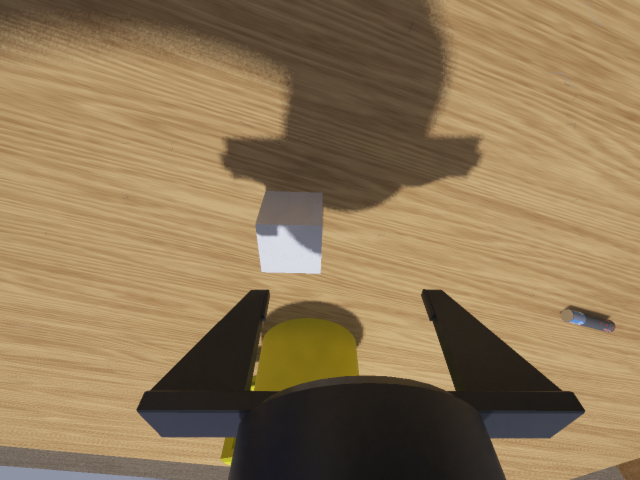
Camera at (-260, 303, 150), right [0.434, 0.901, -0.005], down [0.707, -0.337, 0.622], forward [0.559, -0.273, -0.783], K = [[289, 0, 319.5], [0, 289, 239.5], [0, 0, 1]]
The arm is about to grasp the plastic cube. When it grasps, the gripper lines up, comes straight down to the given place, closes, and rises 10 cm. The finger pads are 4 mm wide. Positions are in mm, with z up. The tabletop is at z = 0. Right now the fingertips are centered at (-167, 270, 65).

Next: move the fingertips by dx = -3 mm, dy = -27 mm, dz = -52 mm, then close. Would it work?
Yes
